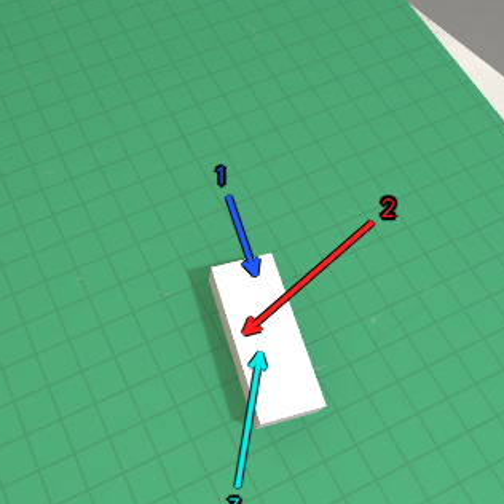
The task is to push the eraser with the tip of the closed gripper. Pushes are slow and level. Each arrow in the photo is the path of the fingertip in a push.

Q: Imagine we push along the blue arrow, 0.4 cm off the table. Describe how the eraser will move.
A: It slides along with almost no turn.
